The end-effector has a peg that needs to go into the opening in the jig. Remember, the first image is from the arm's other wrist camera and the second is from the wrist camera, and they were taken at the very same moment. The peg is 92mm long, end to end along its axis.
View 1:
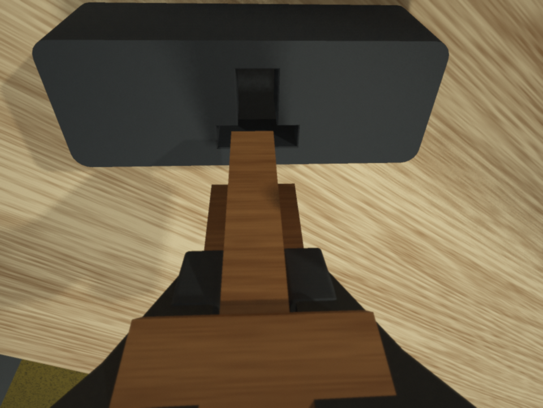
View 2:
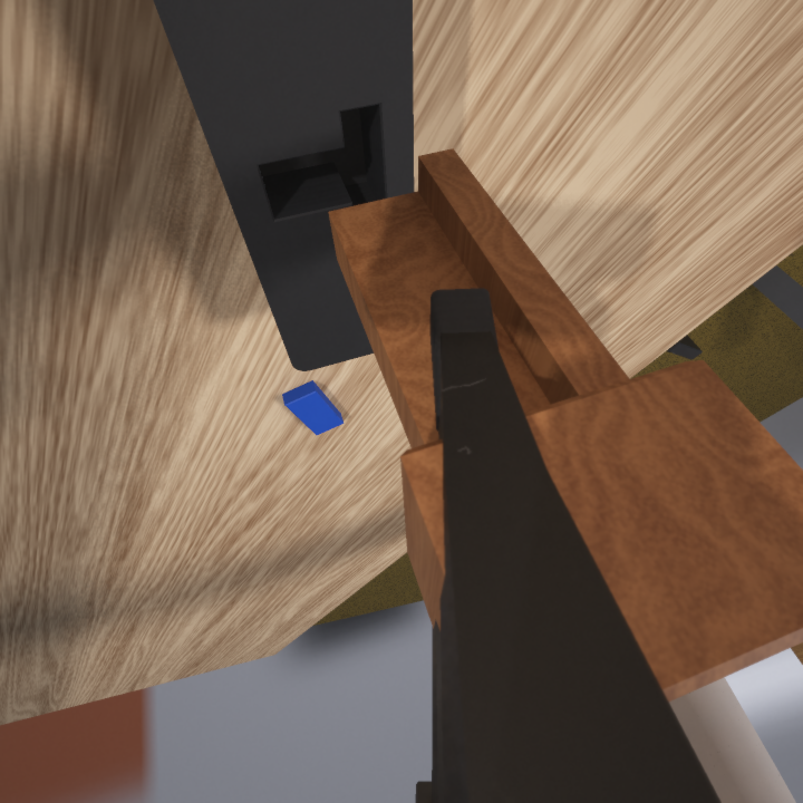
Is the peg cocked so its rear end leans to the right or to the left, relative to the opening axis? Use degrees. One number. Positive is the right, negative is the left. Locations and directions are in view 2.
0
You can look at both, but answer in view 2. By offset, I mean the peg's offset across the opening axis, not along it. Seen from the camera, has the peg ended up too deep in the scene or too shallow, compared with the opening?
Too deep
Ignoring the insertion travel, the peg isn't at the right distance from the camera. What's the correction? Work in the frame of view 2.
Bring it closer to the camera.
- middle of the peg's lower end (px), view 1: (253, 166)
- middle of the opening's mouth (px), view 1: (257, 111)
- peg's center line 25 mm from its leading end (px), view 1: (253, 222)
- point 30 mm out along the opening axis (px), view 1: (259, 164)
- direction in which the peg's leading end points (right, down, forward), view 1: [-0.05, -0.67, 0.74]
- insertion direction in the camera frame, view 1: [-0.06, -0.66, 0.75]
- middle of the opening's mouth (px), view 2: (326, 182)
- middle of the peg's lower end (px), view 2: (390, 219)
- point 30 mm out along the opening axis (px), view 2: (360, 262)
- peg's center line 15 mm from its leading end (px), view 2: (413, 262)
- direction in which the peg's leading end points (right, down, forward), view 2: [-0.32, -0.79, 0.52]
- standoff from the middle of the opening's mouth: 16.5 mm
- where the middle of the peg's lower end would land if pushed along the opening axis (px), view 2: (369, 180)
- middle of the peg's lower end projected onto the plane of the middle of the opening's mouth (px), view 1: (252, 138)
